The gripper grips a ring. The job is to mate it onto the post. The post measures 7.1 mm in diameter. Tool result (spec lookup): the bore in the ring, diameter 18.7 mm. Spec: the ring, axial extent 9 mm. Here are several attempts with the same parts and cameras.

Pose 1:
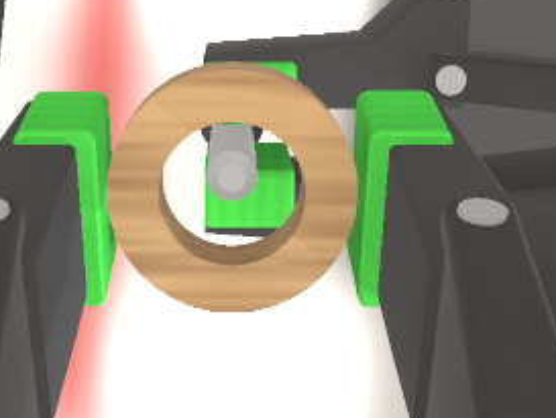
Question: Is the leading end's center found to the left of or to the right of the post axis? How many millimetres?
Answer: 0.0 mm
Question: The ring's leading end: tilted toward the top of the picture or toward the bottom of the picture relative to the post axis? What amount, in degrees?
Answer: 0°

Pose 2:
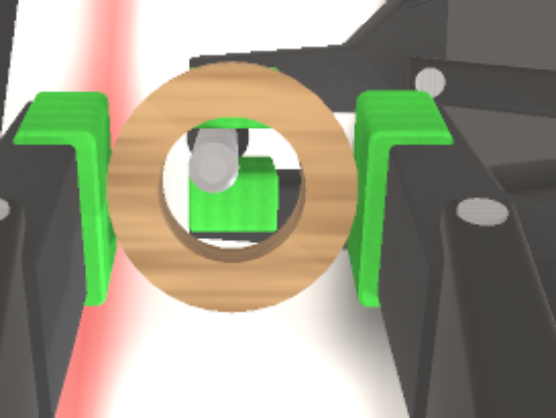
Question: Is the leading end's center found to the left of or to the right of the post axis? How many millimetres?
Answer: Right, 2.6 mm
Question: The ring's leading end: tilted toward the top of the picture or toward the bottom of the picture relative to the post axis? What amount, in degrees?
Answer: 0°

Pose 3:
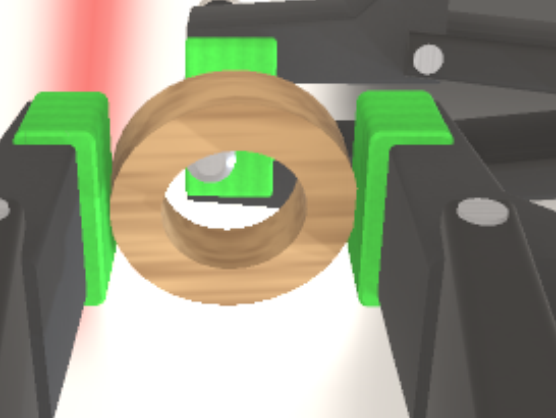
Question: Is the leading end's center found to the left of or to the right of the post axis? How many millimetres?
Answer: Right, 2.8 mm
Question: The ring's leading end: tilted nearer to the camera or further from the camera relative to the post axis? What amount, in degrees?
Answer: Nearer, 14°

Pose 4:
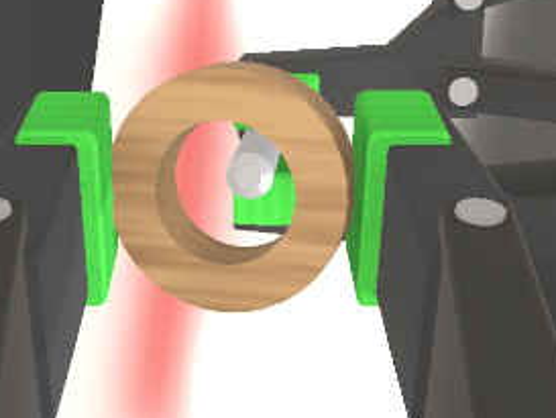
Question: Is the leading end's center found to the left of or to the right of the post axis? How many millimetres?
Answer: 0.0 mm
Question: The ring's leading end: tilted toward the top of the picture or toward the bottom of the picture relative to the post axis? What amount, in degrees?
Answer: Down, 1°

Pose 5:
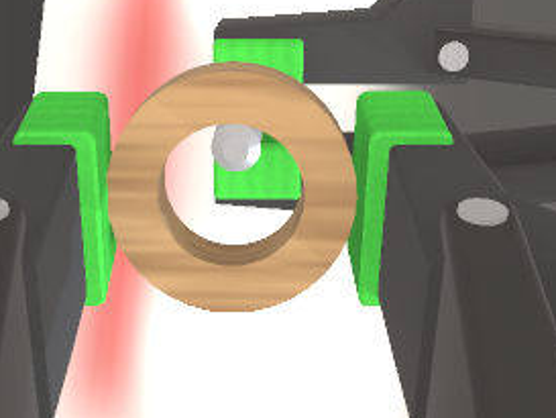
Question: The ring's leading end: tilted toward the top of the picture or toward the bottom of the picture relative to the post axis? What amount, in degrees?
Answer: 0°

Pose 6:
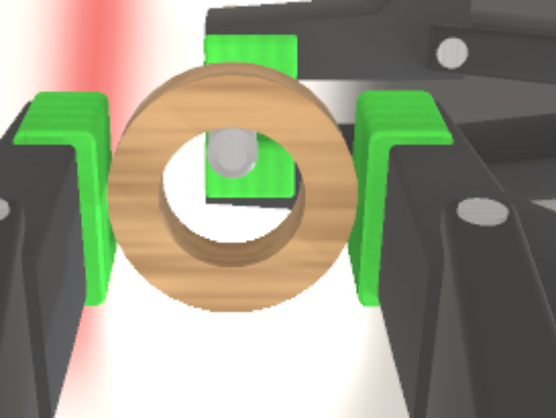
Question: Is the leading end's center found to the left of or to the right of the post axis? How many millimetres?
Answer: Left, 0.1 mm
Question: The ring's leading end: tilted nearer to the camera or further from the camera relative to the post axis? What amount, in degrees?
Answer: 0°

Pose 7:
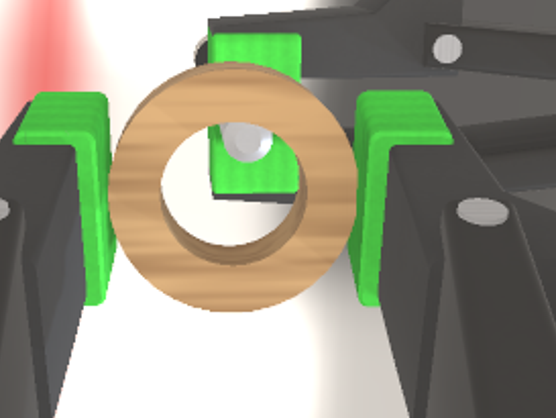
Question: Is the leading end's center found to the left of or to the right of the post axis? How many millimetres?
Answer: Left, 3.1 mm
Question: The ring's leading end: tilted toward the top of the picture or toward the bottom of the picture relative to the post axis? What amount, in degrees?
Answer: 0°
